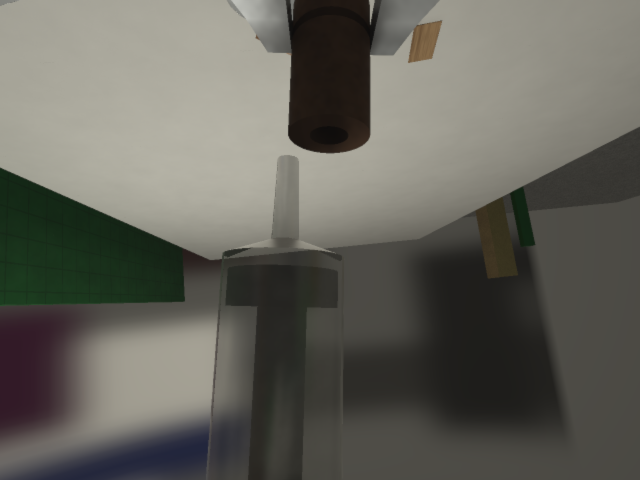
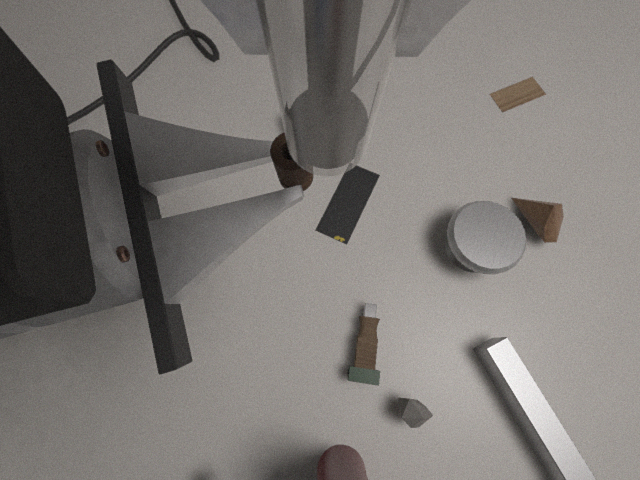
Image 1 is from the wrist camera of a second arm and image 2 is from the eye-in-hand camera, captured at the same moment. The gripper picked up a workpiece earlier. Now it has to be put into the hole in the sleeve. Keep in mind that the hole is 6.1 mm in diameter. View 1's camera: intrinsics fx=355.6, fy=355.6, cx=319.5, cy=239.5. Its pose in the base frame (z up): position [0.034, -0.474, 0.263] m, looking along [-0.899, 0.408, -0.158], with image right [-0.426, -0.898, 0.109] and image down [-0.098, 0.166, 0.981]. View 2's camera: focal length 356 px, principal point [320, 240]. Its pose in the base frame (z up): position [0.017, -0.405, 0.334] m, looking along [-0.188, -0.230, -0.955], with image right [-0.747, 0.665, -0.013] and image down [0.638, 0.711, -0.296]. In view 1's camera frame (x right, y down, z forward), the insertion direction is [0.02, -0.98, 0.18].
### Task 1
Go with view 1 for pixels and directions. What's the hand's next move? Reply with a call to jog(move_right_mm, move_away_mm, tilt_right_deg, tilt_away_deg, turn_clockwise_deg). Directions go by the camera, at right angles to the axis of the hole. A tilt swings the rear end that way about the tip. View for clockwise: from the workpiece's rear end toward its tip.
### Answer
jog(6.7, -9.4, 0, 0, 0)
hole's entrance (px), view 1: [329, 135]
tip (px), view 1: [288, 159]
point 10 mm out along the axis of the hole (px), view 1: [327, 197]
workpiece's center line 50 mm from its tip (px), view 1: [275, 462]
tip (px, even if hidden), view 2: [326, 164]
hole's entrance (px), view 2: [291, 150]
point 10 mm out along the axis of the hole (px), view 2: [288, 135]
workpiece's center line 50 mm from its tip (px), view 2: [331, 49]
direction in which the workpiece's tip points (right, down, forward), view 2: [0.00, 0.17, 0.99]
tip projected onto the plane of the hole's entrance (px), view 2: [326, 164]
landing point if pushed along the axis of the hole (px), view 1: [288, 158]
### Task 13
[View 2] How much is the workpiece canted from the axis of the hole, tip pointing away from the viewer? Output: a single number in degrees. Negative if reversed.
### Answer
0
